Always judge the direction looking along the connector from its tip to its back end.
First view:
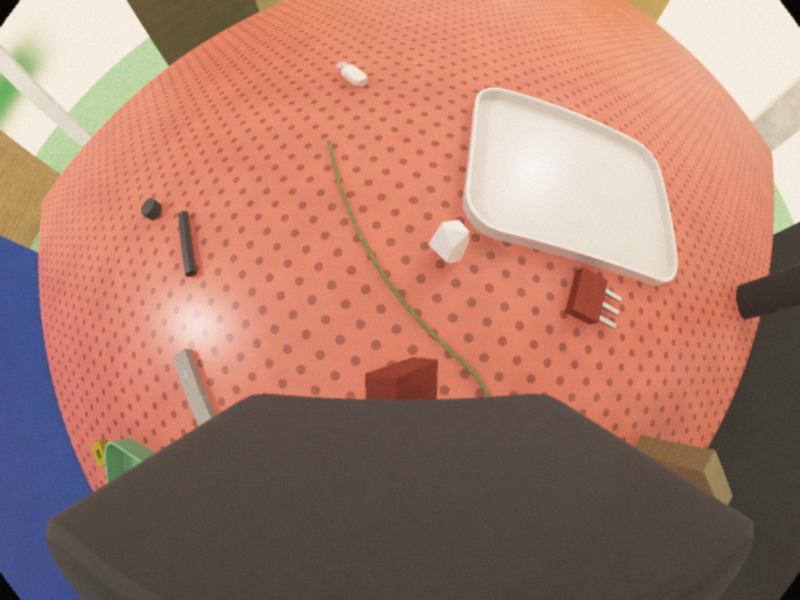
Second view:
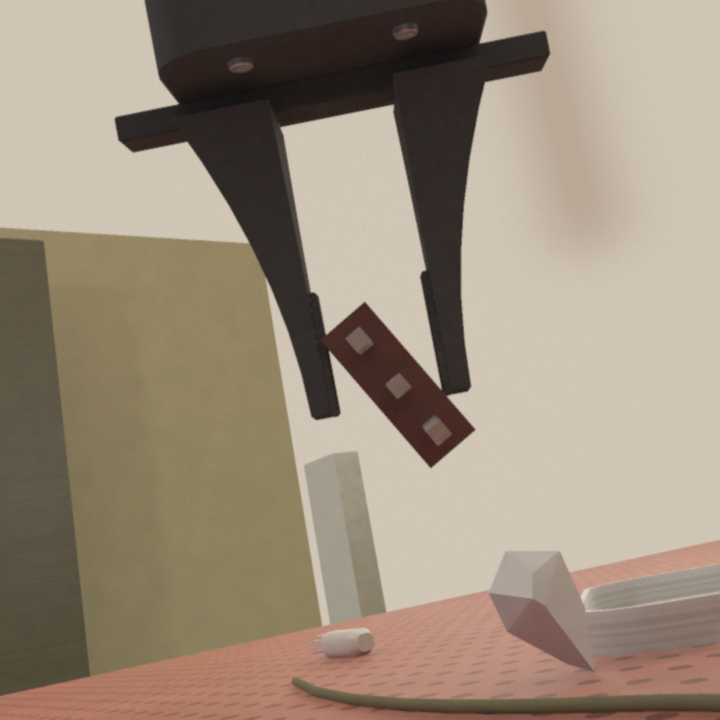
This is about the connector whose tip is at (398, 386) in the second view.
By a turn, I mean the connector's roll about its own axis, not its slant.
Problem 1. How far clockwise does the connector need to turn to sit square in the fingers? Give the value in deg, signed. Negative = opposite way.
30
